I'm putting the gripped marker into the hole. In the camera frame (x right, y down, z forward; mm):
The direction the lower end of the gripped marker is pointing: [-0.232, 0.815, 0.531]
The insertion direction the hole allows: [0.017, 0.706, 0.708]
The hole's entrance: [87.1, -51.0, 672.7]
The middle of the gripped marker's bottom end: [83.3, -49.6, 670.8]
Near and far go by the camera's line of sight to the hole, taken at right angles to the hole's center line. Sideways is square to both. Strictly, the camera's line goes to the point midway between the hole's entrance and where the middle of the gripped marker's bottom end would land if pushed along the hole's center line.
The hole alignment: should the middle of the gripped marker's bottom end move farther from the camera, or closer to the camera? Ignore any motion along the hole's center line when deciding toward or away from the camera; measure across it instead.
farther

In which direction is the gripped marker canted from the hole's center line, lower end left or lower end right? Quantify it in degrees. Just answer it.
left, 12 degrees

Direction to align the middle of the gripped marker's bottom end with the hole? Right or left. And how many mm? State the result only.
right, 3 mm

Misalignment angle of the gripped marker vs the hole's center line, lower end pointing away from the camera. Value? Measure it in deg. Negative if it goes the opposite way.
-14
